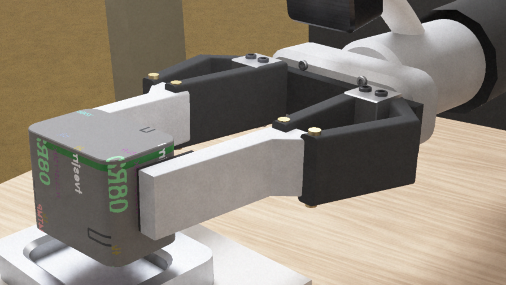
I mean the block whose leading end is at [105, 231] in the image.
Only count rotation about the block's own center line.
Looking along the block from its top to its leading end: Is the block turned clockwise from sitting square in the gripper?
No
